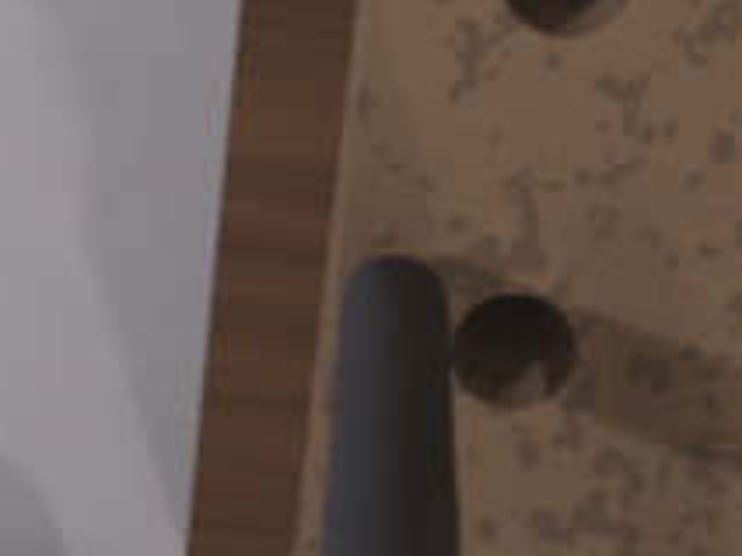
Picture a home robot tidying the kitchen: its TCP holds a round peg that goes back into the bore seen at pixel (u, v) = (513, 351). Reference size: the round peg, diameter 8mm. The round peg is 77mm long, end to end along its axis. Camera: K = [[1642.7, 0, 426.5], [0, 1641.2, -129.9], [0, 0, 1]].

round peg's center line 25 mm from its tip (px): (391, 496)
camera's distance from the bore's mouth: 13.2 cm
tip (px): (393, 301)
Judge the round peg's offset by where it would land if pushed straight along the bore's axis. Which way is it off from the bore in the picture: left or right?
Left
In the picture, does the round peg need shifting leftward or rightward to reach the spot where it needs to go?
It needs shifting rightward.
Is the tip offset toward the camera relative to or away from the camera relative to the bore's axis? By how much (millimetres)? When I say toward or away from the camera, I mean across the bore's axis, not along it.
toward, 6.3 mm
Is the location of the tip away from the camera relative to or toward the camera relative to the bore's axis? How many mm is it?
toward, 6.3 mm
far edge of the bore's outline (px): (518, 409)
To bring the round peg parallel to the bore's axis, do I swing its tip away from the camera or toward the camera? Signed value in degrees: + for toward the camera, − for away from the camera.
0.1
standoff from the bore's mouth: 2.4 mm
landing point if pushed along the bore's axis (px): (393, 287)
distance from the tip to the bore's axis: 10.7 mm
